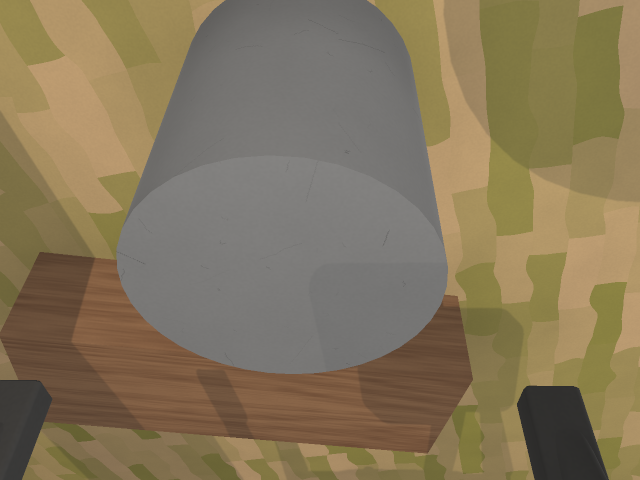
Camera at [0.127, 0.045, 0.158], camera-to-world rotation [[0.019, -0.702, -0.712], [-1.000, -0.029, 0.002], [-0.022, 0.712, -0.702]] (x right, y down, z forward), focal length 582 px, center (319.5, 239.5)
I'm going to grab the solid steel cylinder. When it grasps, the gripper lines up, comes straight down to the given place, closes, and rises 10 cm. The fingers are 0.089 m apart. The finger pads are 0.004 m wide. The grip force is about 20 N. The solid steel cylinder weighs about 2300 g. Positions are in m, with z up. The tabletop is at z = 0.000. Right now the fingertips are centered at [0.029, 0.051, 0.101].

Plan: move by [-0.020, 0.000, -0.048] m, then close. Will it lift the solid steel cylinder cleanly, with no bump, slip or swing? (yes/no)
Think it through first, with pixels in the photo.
Open fingertips: [133, 269] and [462, 271]
Their height above the table: 0.053 m
Way in: clear.
The fingers overlap it by 0.024 m from their tips.
They meet a corner or a slope.
That's too steep for friction to hold.
Answer: no

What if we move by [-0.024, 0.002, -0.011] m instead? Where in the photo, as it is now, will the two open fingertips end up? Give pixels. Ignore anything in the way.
[90, 402] and [474, 406]

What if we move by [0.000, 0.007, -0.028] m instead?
[61, 276] and [460, 278]

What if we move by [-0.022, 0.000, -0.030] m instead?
[116, 329] and [470, 332]
